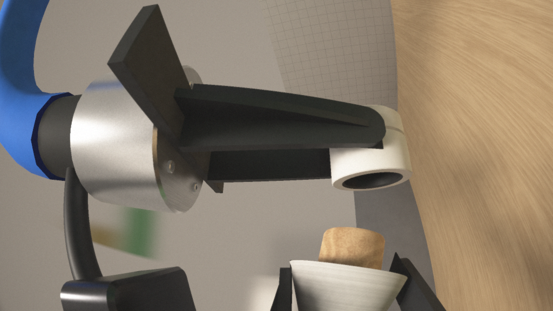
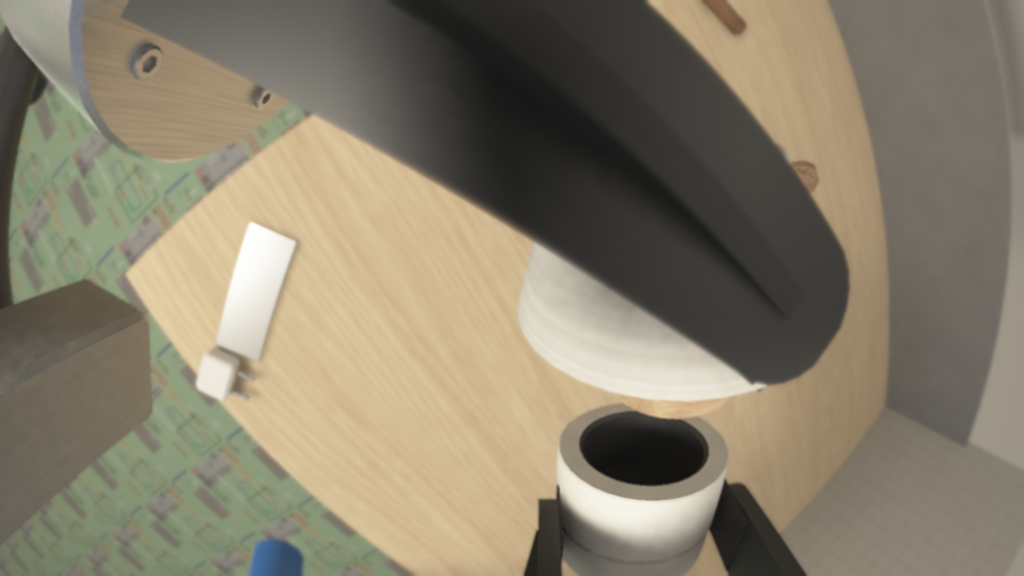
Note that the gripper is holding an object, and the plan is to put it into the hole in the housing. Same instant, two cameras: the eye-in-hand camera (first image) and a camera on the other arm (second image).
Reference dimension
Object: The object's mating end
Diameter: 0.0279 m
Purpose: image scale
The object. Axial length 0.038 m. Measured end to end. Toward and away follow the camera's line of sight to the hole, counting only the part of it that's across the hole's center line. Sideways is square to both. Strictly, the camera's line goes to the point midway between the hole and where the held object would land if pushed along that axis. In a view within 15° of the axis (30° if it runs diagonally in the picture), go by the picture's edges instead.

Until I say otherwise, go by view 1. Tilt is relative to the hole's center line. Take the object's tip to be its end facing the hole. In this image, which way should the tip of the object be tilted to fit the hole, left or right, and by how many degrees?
Left, 10 degrees
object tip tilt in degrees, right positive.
10
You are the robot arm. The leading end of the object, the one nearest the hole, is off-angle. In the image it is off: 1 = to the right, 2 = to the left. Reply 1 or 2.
1
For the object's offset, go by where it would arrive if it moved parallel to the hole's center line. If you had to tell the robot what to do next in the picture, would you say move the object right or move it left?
I'd say move it right.
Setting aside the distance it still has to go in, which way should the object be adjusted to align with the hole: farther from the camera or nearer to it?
Farther
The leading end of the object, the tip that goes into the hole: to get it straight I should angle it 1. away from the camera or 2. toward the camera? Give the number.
2
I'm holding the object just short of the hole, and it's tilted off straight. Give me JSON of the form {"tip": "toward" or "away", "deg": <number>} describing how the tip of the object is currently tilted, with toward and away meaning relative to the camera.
{"tip": "away", "deg": 15}
